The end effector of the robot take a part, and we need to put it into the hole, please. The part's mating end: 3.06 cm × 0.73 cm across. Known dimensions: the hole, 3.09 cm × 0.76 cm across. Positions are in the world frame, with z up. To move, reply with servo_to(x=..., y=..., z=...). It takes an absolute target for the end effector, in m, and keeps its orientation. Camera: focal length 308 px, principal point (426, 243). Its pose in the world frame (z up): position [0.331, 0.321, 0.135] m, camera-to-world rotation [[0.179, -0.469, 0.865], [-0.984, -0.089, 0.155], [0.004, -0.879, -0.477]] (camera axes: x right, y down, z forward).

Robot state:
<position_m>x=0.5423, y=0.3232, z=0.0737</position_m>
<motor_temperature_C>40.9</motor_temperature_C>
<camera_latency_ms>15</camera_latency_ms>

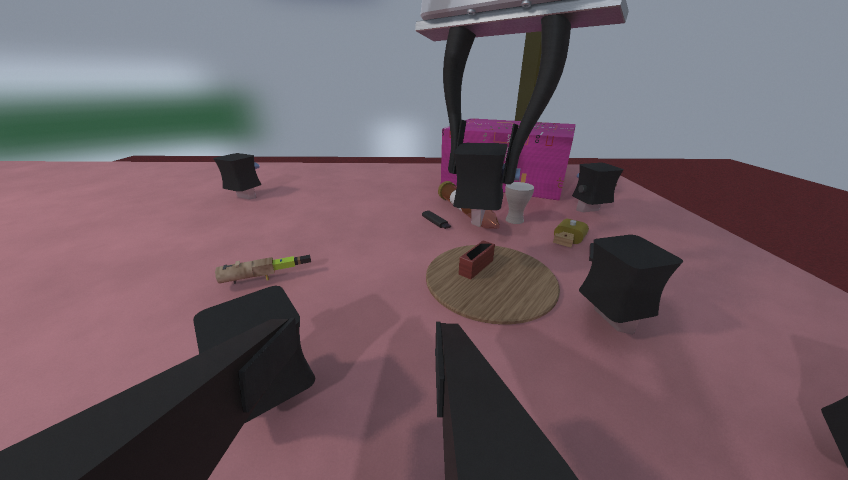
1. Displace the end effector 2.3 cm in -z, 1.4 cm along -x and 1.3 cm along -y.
servo_to(x=0.5283, y=0.3102, z=0.0507)
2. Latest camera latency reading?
15 ms
